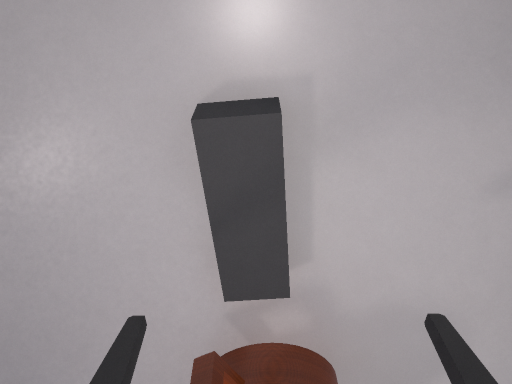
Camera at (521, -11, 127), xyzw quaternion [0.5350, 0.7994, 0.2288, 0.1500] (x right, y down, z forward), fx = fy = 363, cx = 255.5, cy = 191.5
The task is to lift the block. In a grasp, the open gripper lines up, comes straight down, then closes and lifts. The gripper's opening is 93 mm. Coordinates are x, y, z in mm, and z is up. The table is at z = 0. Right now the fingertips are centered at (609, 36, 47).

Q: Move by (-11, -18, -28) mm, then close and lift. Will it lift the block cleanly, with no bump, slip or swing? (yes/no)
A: no
